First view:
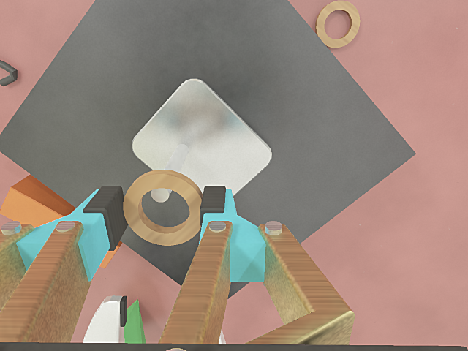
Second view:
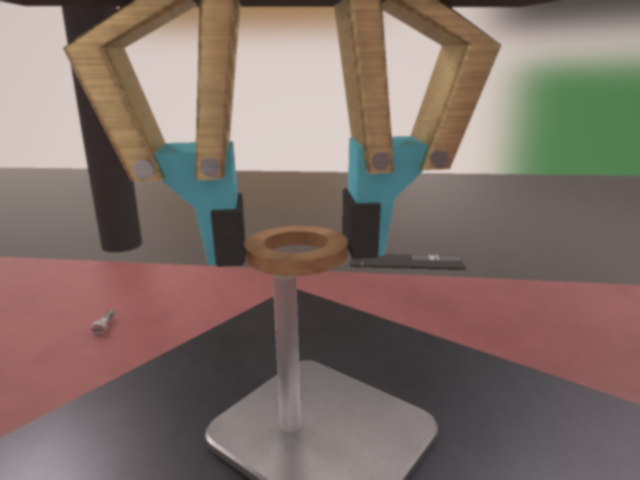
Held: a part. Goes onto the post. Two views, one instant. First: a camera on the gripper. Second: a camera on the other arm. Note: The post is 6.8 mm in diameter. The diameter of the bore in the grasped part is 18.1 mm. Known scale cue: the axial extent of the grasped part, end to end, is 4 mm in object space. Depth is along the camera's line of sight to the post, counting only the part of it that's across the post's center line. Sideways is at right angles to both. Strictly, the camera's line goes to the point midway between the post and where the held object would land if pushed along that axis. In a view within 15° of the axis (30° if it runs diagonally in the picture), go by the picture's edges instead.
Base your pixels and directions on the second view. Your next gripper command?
It's lined up and straight, so guide it straight on.
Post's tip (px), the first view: (160, 194)
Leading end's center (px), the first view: (166, 205)
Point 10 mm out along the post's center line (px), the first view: (153, 207)
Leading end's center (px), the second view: (296, 256)
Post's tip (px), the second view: (284, 274)
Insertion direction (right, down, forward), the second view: [0.01, 0.95, 0.32]
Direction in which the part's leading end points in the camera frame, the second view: [0.02, 0.95, 0.33]
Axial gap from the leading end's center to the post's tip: 6 mm
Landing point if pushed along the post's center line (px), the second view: (297, 276)
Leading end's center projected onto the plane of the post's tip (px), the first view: (169, 198)
